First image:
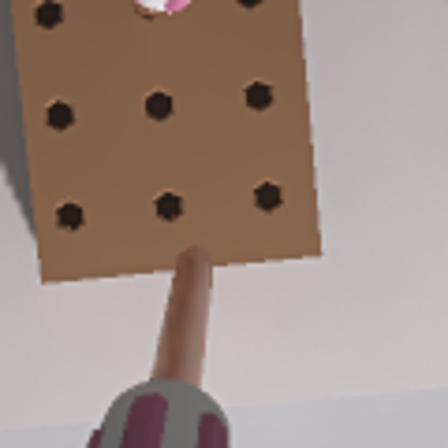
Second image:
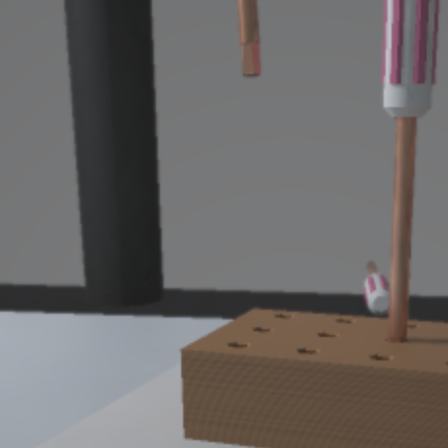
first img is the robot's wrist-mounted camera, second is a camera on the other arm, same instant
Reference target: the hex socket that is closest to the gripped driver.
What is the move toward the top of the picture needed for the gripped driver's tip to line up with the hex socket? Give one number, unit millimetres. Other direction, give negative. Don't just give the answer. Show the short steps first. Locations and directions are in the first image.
Leading end at (195, 262), hex socket at (168, 205)
Gap along the axis ≈ 88.3 mm
Pushed straight in, it lands at (170, 219)
Its miss has a component of 13.5 px toward the bottom of the picture
Scale that way ≈ 3.99 px/mm
Offset = 13.5 / 3.99 = 3.4 mm
Final answer: 3.4

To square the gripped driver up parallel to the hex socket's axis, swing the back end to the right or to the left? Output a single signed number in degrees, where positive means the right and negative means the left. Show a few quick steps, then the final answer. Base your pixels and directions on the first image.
Leading end at (195, 262)
50 mm back along its center line: (181, 347)
If it were straight, that would be at (220, 305)
The difference has a component of 38.3 px to the left
At about 7.04 px/mm, that's 38.3 / 7.04 = 5.4 mm
Its back end leans asin(5.4 / 50) = 6° that way, so its leading end points to the right
Final answer: 6

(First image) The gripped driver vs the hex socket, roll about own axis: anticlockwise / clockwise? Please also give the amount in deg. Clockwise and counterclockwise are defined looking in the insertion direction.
Hard to tell from this view: probably between 18° clockwise and 14° anticlockwise. A closer look or another angle would help.

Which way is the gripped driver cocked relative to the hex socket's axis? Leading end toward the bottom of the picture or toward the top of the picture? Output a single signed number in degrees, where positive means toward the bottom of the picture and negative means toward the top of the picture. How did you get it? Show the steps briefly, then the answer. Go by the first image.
Leading end at (195, 262)
50 mm back along its center line: (181, 347)
If it were straight, that would be at (220, 305)
The difference has a component of 42.7 px toward the bottom of the picture
At about 6.9 px/mm, that's 42.7 / 6.9 = 6.2 mm
Its back end leans asin(6.2 / 50) = 7° that way, so its leading end points toward the top of the picture
Final answer: -7
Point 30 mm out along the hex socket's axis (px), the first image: (175, 216)
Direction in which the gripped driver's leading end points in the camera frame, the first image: [0.11, -0.21, 0.97]
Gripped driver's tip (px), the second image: (252, 75)
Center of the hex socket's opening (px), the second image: (263, 329)
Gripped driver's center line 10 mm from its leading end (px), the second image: (250, 44)
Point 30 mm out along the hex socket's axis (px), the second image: (262, 248)
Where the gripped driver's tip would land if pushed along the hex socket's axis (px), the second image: (254, 328)

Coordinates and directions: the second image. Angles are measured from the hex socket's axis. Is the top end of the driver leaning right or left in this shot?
Left.

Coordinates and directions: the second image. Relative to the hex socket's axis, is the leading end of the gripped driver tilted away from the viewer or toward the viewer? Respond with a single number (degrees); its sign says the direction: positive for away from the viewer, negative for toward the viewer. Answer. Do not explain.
-9

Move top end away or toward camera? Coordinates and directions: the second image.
toward
